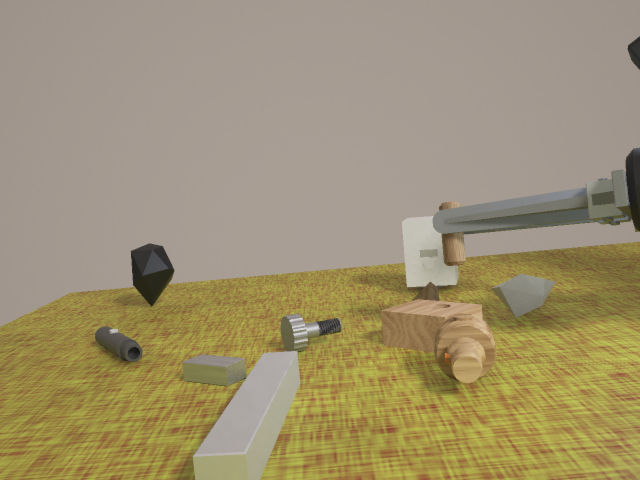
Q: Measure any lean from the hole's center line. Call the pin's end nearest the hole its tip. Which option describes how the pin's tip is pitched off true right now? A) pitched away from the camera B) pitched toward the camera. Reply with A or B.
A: B
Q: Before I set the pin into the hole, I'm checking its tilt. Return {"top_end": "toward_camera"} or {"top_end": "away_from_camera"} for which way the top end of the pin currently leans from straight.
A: {"top_end": "away_from_camera"}
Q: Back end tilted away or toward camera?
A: away
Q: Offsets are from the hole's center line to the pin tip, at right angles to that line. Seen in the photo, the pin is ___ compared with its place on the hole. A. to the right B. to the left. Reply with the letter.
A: A
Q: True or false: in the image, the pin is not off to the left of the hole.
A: True
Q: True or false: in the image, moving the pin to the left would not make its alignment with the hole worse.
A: True
